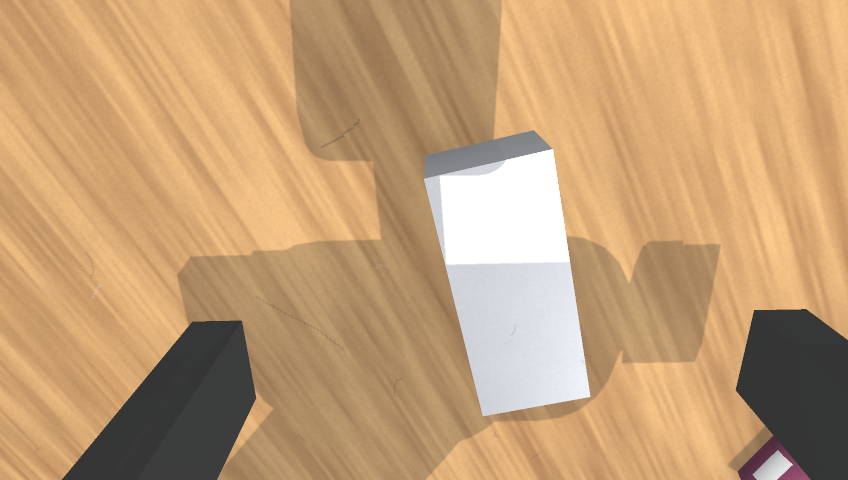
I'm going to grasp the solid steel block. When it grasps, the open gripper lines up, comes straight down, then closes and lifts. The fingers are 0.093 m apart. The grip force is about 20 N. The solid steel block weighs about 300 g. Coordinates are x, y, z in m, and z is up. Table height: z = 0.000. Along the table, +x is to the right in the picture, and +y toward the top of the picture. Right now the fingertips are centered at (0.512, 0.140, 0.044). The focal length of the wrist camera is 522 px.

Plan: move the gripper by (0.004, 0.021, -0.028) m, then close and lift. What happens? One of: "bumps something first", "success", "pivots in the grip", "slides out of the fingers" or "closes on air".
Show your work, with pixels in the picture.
Open fingertips: (294, 206) and (710, 196)
Their height above the table: 0.016 m
Way in: clear.
The fingers overlap it by 0.006 m from their tips.
Width at the pads: 0.030 m
Once gripped, the pads press on it head-on.
Weight: about 300 g
Center of mass: (507, 276), 0.022 m horizontally from the middle of where it's gripped
The pads can hold that.
Answer: success
